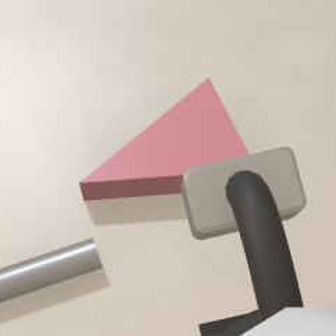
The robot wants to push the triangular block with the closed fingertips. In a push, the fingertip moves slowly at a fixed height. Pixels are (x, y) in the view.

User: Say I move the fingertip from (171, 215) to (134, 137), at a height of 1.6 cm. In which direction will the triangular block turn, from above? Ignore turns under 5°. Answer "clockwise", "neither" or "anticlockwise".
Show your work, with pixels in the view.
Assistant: In the view, it goes mostly up.
The center of mass is at (182, 151).
The push's line passes left of the center of mass.
Pushing up, left of the center of mass, turns it clockwise.
Answer: clockwise
